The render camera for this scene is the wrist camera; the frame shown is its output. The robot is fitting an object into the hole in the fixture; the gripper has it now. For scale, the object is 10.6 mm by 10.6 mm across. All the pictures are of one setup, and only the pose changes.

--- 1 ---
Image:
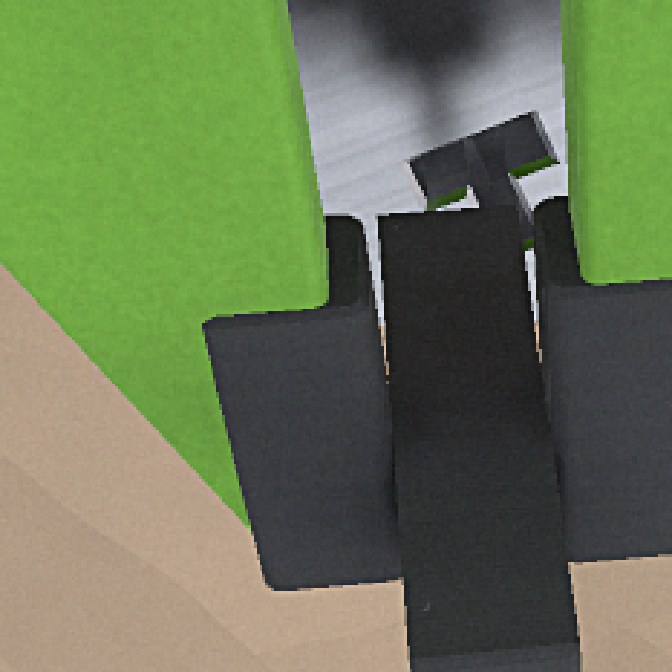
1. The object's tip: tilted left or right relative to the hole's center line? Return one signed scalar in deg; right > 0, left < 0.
-0.4

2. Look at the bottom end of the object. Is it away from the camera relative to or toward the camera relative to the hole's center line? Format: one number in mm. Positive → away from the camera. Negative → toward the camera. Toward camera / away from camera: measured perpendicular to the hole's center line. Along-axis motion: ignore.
-2.2

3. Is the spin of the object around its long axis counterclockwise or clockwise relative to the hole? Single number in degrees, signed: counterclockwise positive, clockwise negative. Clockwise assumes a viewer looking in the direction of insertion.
-18.3

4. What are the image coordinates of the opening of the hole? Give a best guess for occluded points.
[495, 196]

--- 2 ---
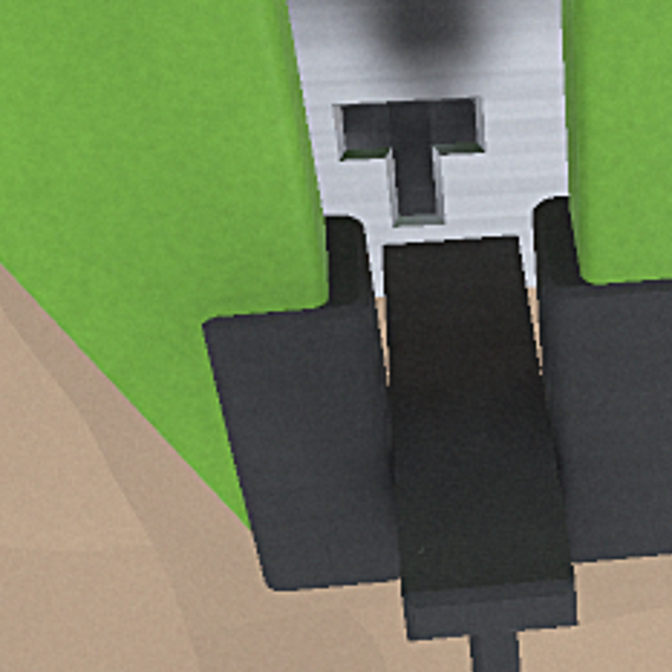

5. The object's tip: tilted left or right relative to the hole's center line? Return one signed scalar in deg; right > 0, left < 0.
0.0

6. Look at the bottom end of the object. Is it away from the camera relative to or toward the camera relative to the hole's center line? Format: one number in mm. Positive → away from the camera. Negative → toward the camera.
+2.4

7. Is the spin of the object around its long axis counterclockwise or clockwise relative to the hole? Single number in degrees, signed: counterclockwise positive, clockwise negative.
+0.9

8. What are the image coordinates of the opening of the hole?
[413, 165]

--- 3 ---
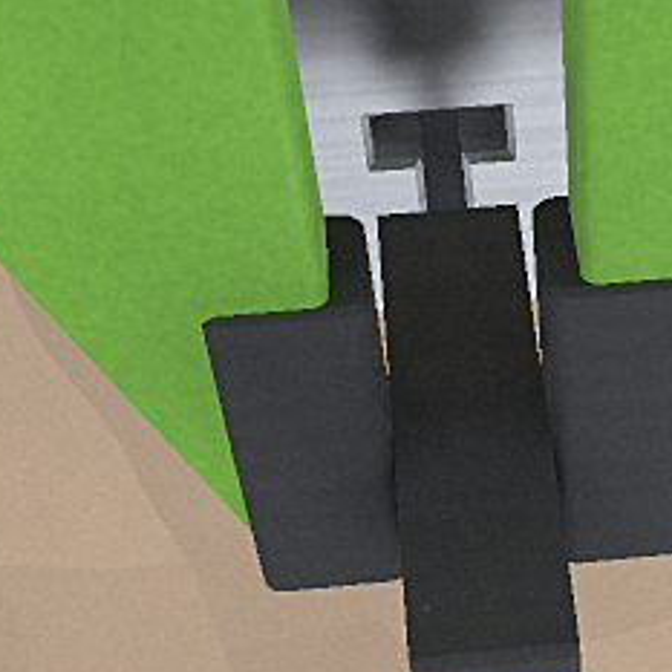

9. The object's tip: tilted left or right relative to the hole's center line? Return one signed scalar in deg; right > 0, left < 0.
0.0

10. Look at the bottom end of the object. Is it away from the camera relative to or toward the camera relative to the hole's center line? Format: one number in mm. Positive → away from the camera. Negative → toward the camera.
0.0

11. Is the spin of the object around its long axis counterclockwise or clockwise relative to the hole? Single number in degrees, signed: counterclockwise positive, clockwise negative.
0.0

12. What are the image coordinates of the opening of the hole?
[443, 174]

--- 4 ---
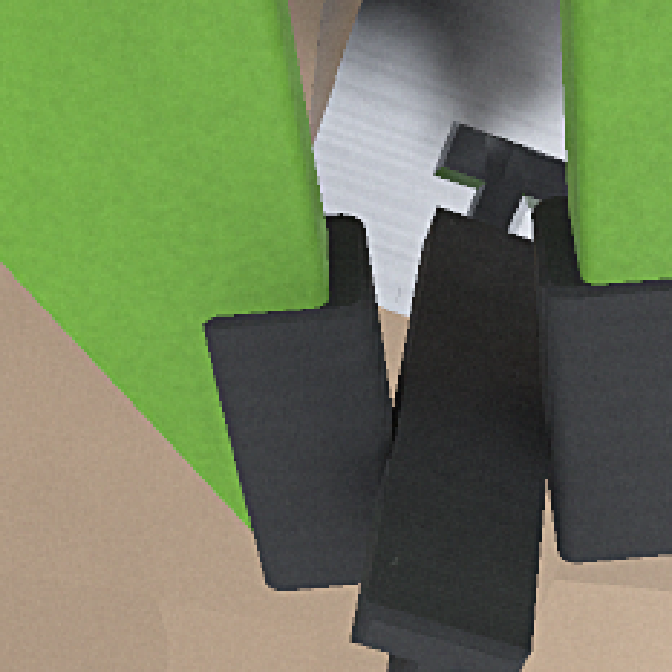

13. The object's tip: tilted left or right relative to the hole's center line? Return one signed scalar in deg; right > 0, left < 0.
+4.6

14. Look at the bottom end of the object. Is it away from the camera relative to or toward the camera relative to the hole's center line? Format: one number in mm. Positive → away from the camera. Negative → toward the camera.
-0.5

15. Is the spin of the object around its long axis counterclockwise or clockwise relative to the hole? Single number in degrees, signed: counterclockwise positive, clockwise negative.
+1.5

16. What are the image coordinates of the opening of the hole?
[499, 206]

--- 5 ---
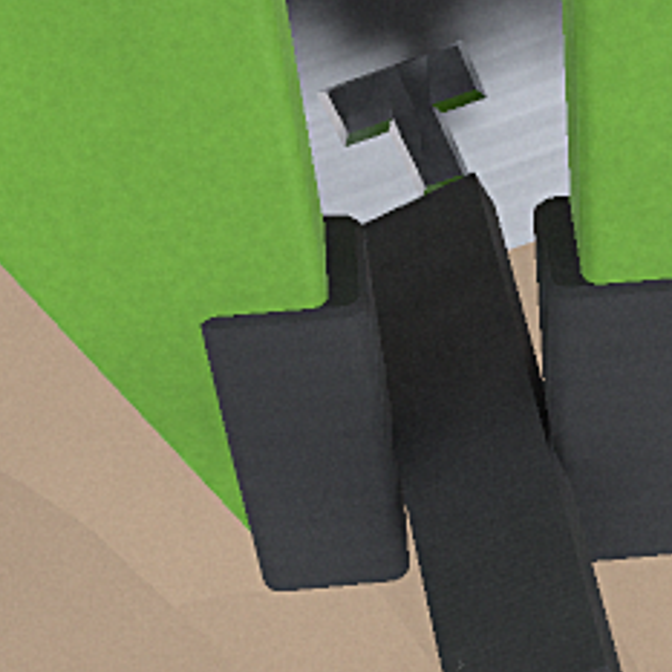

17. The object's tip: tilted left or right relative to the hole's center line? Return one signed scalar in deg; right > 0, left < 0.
-6.1

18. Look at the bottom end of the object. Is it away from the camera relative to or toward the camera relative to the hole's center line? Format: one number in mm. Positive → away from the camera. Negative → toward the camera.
+1.9

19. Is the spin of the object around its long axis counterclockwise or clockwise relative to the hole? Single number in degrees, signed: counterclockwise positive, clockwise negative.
+4.9

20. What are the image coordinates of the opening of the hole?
[419, 131]

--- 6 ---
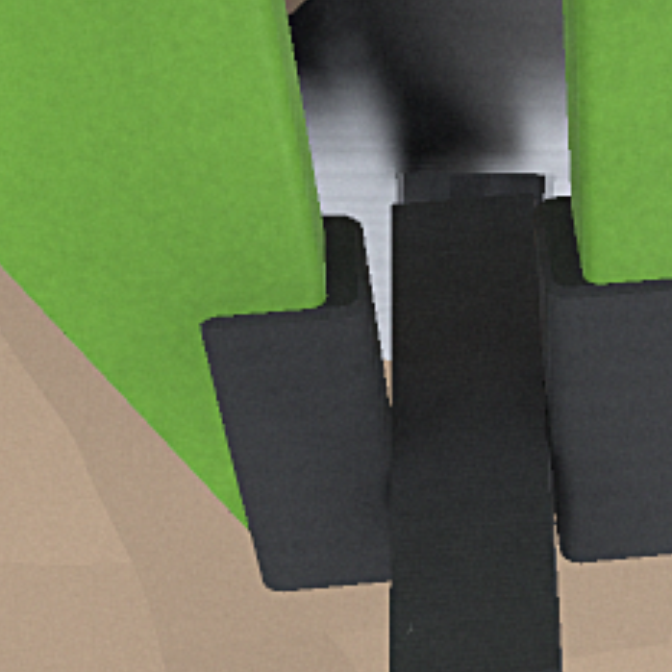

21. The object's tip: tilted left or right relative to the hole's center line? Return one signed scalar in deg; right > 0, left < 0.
+3.1

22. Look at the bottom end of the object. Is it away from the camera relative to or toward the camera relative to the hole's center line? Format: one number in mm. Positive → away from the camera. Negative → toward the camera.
-1.6

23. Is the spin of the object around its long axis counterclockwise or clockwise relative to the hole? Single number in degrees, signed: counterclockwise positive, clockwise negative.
+8.7

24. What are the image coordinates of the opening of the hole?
[473, 236]

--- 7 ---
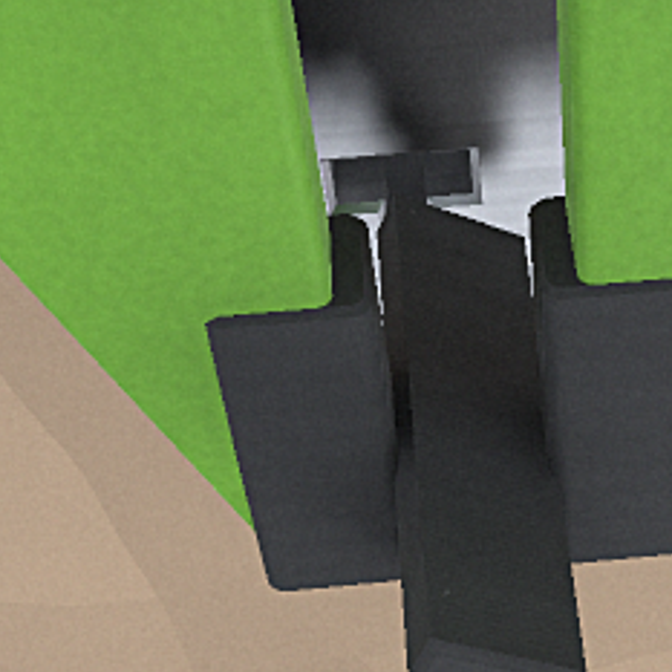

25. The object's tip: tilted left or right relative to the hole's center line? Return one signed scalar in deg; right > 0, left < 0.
0.0

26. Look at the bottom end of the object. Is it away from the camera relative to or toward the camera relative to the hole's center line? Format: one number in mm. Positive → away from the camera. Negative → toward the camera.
0.0

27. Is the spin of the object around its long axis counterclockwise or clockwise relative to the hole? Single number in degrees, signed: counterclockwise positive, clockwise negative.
-27.1

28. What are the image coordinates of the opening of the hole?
[407, 218]
